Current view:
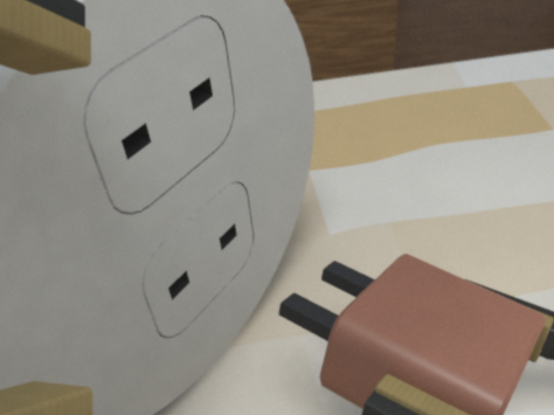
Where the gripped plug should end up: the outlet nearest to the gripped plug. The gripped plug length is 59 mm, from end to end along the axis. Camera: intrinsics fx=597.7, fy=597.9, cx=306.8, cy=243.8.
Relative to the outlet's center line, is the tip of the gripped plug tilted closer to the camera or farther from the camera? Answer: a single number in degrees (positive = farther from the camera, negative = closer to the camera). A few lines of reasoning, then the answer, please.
If it were straight, the gripped plug would be seen about 68° from end-on
It's seen about 70° from end-on
Its rear end leans 70 - 68 = 2° farther from the camera, so its tip points closer to the camera
So: -2
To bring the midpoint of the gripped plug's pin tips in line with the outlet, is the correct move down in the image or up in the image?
Down
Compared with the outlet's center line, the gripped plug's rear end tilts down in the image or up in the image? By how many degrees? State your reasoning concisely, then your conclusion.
Tip at (307, 285)
50 mm back along its center line: (479, 372)
If it were straight, that would be at (480, 367)
The difference has a component of 4.6 px down in the image
At about 4.14 px/mm, that's 4.6 / 4.14 = 1.1 mm
Its rear end leans asin(1.1 / 50) = 1° that way, so its tip points up in the image
So: Down, 1°
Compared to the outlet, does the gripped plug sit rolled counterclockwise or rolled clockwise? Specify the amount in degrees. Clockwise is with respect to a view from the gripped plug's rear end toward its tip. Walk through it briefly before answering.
Across its tip, its midline runs from (305, 291) to (308, 279)
Matched to the outlet, that would run from (307, 289) to (306, 280)
So it's rolled about 19° clockwise
So: Clockwise, 19°
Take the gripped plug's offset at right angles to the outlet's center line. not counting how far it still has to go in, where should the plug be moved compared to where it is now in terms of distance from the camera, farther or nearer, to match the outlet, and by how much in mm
nearer, 3.9 mm
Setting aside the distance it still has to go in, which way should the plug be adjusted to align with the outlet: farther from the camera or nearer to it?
Nearer
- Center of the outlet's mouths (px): (204, 260)
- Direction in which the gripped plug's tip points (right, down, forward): [-0.84, -0.40, 0.37]
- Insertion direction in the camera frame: [-0.84, -0.37, 0.40]
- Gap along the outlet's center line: 30.5 mm
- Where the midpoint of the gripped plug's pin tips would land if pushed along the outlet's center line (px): (220, 244)
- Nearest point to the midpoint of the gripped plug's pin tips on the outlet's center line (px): (292, 303)
